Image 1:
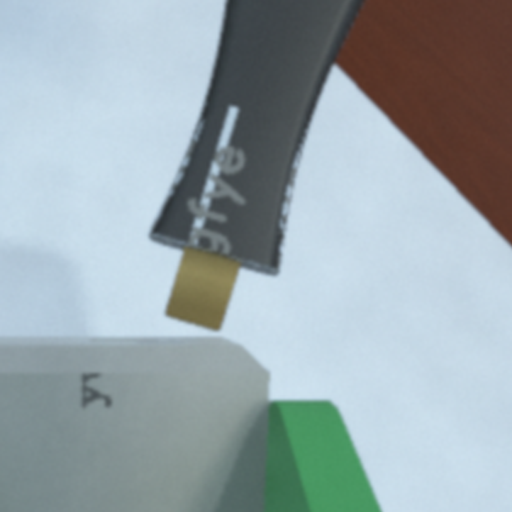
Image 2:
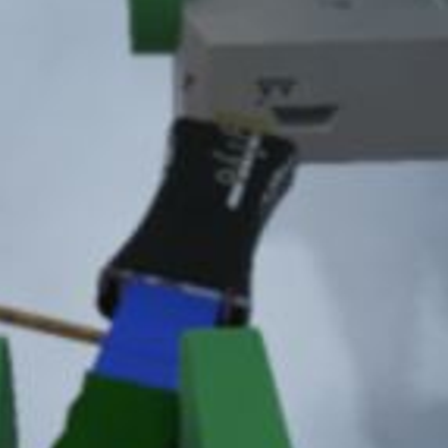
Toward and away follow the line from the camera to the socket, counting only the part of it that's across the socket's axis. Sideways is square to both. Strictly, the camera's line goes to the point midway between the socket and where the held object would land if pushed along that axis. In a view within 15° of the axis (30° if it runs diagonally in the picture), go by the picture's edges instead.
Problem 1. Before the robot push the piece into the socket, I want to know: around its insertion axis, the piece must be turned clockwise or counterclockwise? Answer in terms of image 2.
Counterclockwise
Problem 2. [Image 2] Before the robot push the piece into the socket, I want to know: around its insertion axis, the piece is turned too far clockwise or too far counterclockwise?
Too far clockwise
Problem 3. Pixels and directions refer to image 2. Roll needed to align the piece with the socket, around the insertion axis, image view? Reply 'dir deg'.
ccw 7
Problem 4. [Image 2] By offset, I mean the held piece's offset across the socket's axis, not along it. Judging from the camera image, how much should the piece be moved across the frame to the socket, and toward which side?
5.3 mm toward the right
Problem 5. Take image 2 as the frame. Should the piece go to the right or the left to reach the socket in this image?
The right
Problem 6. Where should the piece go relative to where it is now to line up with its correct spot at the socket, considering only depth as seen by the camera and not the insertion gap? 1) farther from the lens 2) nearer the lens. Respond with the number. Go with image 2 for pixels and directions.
1
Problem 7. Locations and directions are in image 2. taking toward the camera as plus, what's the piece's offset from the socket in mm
+2.3 mm
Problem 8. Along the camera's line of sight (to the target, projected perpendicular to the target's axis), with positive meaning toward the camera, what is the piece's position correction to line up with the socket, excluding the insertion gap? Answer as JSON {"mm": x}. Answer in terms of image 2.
{"mm": -2.3}
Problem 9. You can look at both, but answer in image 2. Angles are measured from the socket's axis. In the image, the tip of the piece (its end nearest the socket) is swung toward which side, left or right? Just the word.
right
